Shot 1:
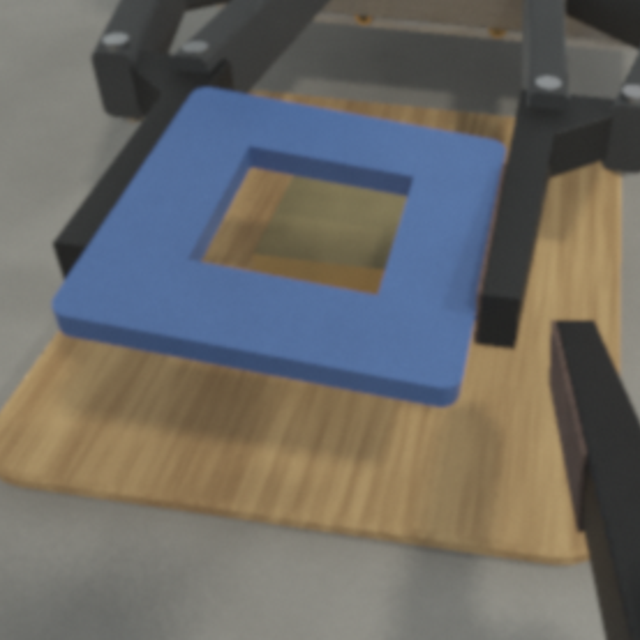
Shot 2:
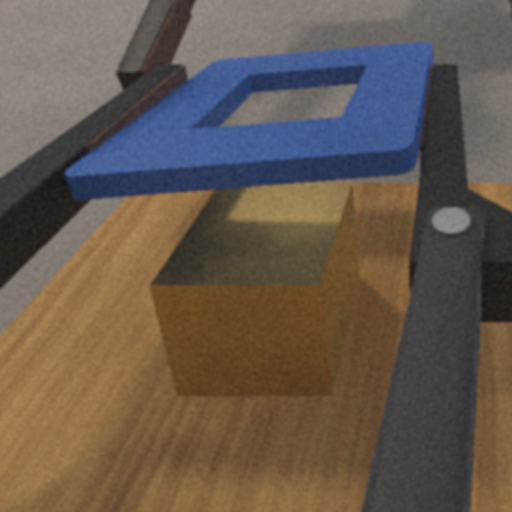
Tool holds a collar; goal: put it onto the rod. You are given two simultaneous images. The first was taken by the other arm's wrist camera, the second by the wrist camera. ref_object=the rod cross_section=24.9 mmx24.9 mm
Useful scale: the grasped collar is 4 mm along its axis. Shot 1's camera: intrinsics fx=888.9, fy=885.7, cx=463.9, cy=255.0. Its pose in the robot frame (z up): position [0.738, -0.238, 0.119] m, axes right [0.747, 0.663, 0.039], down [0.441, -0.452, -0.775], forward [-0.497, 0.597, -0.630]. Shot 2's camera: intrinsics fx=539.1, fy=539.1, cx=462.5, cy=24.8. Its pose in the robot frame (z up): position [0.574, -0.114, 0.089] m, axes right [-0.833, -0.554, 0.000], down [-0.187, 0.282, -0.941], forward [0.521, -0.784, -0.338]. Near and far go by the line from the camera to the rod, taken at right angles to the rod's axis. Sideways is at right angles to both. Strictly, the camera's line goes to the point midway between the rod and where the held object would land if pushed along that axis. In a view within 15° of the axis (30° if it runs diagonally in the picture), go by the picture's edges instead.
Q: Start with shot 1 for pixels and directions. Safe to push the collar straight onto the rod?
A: No. Tilt the collar's rear end 4° to the left and 6° further from the camera, pivoting on its bottom. Shift the collar 6.0 mm to the right and 18.5 mm further from the camera. Then slide it straight on.

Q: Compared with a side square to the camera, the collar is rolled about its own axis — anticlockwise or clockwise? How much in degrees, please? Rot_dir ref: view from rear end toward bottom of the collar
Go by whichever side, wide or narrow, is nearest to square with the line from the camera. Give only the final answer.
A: clockwise, 16°
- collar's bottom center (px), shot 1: (308, 236)
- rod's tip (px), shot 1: (345, 217)
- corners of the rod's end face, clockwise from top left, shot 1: (295, 170), (429, 185), (402, 272), (252, 254)
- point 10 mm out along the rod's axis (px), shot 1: (342, 169)
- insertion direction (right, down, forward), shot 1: [-0.04, 0.78, 0.63]
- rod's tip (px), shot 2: (263, 226)
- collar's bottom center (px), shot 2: (293, 113)
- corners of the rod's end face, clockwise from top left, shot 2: (221, 181), (352, 181), (319, 285), (149, 285)
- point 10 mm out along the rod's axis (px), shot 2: (256, 176)
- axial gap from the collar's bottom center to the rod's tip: 10.7 mm
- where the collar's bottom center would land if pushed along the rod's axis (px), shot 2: (298, 160)
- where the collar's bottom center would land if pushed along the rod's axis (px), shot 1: (313, 290)

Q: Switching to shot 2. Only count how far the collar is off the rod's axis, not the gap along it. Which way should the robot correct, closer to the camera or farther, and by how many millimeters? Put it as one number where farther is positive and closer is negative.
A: -17.9 mm

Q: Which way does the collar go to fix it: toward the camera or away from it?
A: Toward the camera, 17.9 mm.
